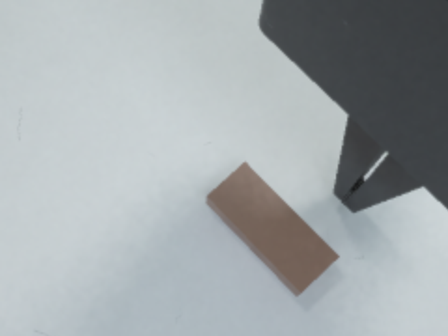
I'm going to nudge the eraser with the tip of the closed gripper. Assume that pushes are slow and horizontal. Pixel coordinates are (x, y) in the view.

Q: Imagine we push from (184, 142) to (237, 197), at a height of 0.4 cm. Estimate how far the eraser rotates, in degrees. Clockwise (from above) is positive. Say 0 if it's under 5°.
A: 0
